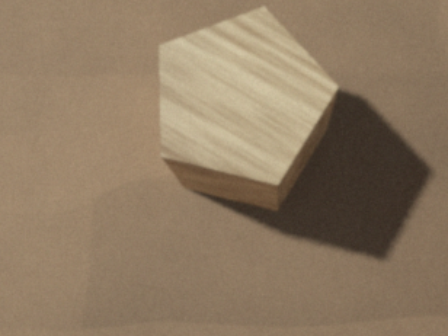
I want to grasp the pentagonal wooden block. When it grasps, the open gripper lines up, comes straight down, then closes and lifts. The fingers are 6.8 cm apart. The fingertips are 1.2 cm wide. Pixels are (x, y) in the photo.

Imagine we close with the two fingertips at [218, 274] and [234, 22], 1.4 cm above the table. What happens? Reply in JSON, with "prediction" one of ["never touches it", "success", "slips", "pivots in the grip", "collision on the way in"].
{"prediction": "success"}
